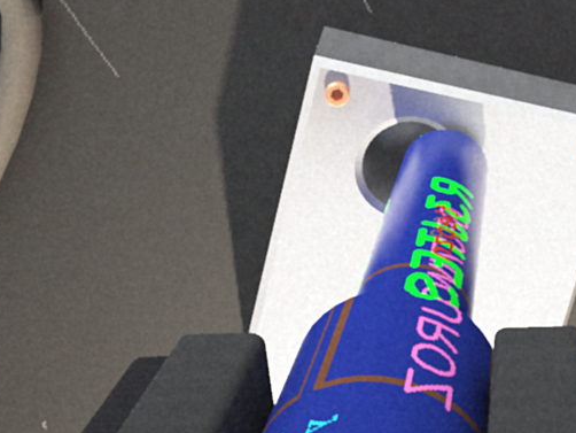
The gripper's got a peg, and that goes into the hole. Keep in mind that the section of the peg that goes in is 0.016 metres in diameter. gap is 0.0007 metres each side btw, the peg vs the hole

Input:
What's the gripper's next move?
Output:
Swing the peg's tail end 11° to the right and 2° nearer to the camera, pivoting on its tip. Shift the peg 6.5 mm to the left and 1.0 mm nearer to the camera. Then push it straight in.
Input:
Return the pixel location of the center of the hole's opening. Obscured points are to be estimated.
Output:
(409, 168)
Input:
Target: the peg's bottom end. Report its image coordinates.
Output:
(445, 169)
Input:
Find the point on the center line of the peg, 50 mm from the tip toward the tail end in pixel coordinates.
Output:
(407, 336)
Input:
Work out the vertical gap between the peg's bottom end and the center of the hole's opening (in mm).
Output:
1.7 mm
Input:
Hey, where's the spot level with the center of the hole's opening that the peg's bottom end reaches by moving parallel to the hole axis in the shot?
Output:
(444, 166)
